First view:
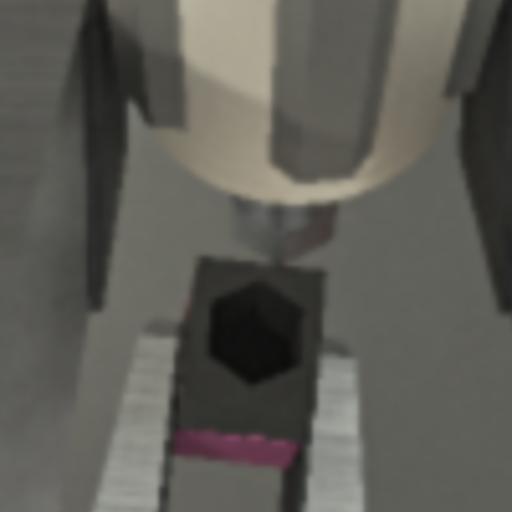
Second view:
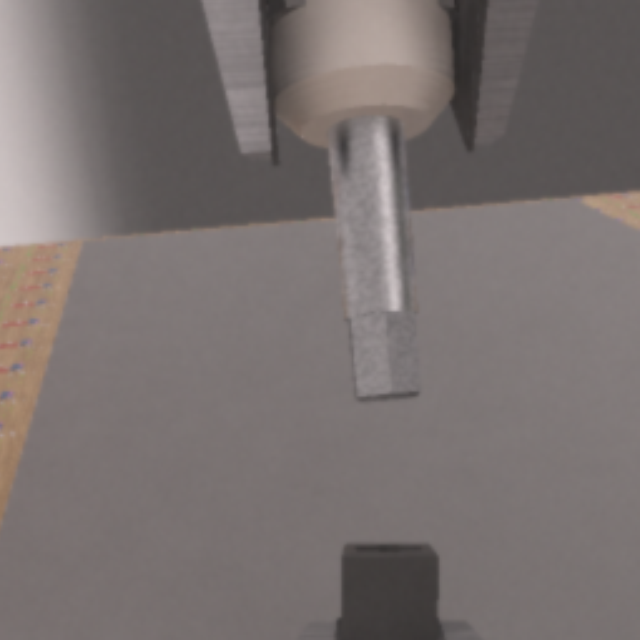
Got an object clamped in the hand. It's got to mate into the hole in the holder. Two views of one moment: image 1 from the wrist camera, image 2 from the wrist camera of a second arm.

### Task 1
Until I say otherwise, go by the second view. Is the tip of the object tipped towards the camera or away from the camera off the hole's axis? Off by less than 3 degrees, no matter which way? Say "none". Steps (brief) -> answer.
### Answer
Tip at [387, 399]
30 mm back along its center line: [366, 142]
If it were straight, that would be at [388, 142]
The difference has a component of 1.5 px towards the camera
At about 2.74 px/mm, that's 1.5 / 2.74 = 0.5 mm
Its back end leans asin(0.5 / 30) = 1° that way, so its tip points away from the camera
Answer: none
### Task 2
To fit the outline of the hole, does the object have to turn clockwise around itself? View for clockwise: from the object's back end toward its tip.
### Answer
yes
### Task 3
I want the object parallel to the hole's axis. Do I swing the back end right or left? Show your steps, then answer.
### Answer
Tip at [387, 399]
30 mm back along its center line: [366, 142]
If it were straight, that would be at [388, 142]
The difference has a component of 22.0 px left
At about 8.36 px/mm, that's 22.0 / 8.36 = 2.6 mm
Its back end leans asin(2.6 / 30) = 5° that way, so its tip points right
Answer: right
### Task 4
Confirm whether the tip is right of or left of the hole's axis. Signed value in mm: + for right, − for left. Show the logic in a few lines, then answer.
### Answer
Tip at [387, 399], hole at [388, 548]
Gap along the axis ≈ 18.2 mm
Pushed straight in, it lands at [387, 544]
Its miss has a component of 1.7 px left
Scale that way ≈ 7.92 px/mm
Offset = 1.7 / 7.92 = 0.2 mm
Answer: -0.2
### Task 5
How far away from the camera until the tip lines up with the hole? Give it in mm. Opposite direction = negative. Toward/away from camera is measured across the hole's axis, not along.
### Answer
-4.7
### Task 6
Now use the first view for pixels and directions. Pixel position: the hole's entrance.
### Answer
[256, 332]
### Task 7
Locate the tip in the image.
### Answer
[282, 213]
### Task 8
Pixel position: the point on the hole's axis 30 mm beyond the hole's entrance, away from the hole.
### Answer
[296, 222]
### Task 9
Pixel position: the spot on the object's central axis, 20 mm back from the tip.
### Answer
[288, 123]
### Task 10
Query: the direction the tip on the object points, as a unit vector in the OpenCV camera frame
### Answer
[-0.01, 0.44, 0.90]
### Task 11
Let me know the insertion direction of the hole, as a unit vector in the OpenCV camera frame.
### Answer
[-0.10, 0.44, 0.89]
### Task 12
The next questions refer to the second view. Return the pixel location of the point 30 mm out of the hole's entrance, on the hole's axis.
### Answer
[390, 295]
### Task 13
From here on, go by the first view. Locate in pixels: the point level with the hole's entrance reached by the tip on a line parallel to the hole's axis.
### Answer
[260, 279]
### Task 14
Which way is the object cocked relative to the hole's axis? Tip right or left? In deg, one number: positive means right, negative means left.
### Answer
5
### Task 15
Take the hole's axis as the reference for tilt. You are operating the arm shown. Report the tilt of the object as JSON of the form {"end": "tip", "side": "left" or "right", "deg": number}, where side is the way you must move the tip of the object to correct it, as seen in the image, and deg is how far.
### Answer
{"end": "tip", "side": "left", "deg": 5}
